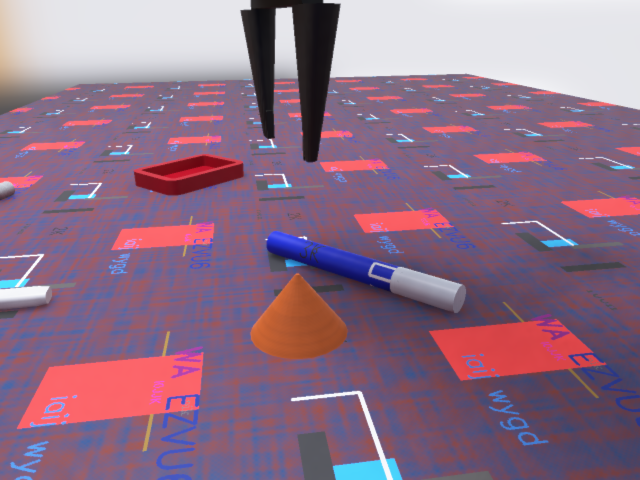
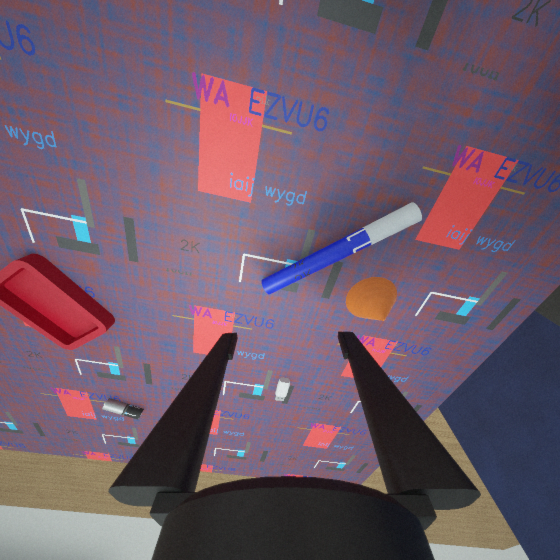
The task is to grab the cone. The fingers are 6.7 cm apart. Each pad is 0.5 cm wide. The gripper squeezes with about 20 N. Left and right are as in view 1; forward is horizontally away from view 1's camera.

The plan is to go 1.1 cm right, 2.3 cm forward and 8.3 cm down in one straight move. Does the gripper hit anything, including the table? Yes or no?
Yes
